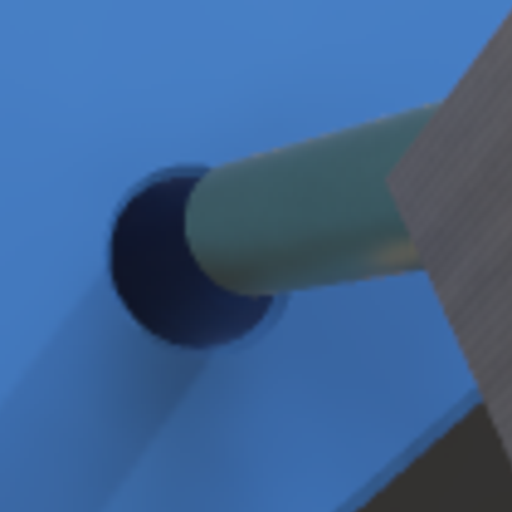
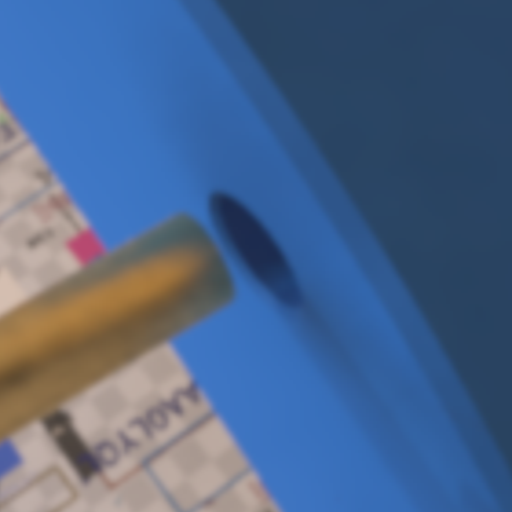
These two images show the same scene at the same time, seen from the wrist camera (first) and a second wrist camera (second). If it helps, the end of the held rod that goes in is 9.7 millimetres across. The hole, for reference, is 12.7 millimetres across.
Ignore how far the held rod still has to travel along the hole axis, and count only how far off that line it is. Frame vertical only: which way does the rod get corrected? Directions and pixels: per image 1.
Toward the bottom

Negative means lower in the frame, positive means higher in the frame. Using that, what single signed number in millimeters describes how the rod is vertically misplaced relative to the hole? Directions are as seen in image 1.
+1.3 mm

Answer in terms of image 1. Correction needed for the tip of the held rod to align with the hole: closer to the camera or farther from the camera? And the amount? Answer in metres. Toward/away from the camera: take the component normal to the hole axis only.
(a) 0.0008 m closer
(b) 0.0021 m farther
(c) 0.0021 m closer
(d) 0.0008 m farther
c

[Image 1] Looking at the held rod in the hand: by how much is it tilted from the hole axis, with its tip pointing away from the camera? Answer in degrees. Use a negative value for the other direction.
-5.1

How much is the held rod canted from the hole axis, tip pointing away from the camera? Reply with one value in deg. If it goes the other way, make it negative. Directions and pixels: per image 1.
-5.1
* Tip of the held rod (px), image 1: [248, 228]
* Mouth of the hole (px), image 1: [198, 260]
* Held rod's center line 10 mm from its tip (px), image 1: [342, 207]
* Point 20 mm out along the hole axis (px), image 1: [360, 220]
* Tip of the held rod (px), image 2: [204, 258]
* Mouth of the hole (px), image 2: [254, 256]
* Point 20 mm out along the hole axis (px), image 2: [77, 379]
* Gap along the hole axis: 0.0041 m
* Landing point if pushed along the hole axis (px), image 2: [238, 234]
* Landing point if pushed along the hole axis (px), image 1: [219, 236]

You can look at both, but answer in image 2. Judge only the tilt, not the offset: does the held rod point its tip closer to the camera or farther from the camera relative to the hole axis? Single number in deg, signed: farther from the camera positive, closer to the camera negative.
3.7
